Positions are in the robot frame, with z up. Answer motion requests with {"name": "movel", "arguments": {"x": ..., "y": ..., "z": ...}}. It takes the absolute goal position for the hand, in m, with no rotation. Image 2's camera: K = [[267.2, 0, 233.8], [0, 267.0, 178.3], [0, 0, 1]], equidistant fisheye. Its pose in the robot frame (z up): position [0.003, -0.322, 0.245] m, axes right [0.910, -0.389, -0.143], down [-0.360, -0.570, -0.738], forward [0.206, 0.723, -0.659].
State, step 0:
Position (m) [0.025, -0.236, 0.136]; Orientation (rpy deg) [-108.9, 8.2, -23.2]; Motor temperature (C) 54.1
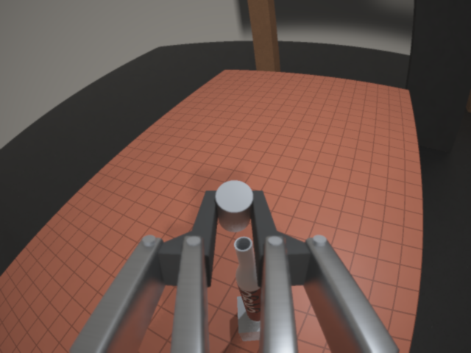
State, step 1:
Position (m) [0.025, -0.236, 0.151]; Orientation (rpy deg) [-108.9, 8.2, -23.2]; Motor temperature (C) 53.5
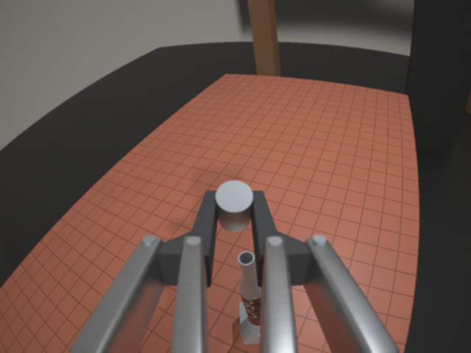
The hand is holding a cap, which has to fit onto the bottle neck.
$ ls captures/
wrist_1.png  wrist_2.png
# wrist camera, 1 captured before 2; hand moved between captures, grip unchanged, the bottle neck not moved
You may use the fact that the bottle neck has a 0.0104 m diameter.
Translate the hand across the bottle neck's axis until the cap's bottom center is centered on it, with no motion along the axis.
{"name": "movel", "arguments": {"x": 0.026, "y": -0.237, "z": 0.151}}
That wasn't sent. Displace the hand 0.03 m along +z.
{"name": "movel", "arguments": {"x": 0.025, "y": -0.236, "z": 0.181}}
